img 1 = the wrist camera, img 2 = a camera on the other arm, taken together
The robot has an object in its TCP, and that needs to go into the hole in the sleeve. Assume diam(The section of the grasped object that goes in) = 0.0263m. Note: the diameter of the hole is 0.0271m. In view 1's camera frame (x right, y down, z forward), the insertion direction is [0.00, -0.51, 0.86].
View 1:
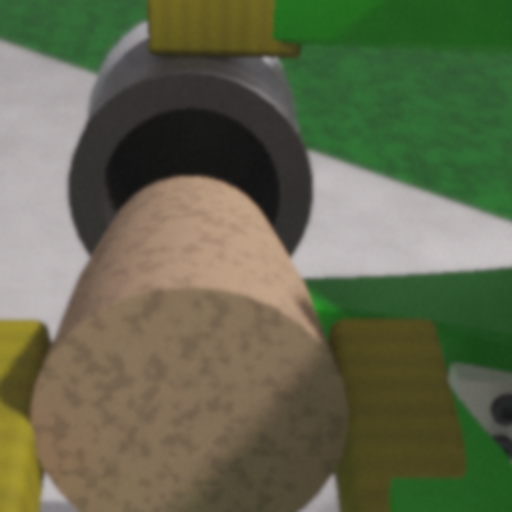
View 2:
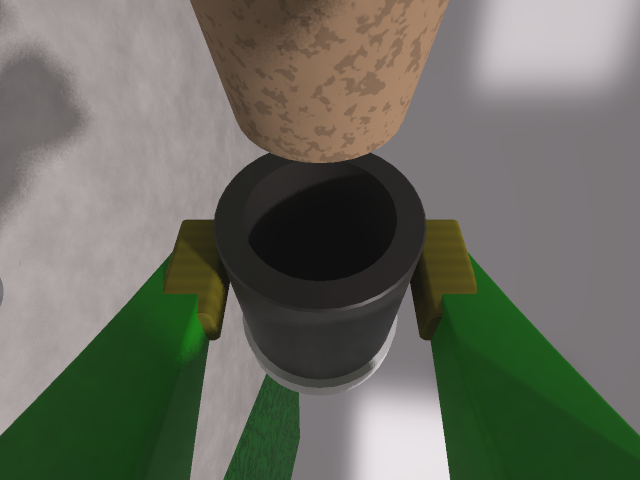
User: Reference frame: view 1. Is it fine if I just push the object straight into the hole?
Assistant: Yes. It's lined up and straight, so guide it straight in.
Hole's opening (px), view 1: (190, 198)
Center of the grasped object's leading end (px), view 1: (189, 259)
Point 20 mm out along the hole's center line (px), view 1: (189, 250)
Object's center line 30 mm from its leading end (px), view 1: (189, 384)
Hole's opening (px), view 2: (320, 213)
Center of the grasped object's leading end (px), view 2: (319, 101)
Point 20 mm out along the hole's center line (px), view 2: (320, 120)
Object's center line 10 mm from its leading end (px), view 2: (319, 21)
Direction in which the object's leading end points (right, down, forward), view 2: [0.00, 0.56, 0.83]
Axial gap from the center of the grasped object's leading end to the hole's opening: 23.0 mm
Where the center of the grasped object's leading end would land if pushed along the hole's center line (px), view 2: (319, 213)
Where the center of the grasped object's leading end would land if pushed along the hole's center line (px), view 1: (190, 199)
